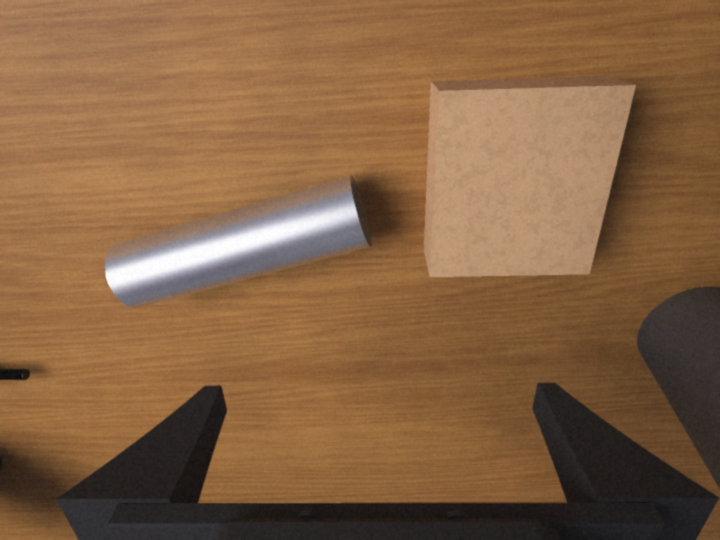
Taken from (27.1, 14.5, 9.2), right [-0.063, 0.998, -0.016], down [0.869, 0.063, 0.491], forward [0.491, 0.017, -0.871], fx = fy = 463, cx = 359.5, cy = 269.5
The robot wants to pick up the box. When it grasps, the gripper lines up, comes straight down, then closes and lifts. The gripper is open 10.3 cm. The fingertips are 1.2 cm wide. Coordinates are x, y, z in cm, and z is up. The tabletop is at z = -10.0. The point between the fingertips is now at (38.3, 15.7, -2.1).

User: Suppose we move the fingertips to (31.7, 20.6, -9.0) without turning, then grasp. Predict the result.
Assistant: It's held firmly, and lifts cleanly.

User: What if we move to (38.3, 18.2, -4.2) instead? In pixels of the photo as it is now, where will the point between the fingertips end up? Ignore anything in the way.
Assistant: (444, 360)

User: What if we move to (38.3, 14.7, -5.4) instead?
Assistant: (353, 333)

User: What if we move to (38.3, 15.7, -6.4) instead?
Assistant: (376, 320)
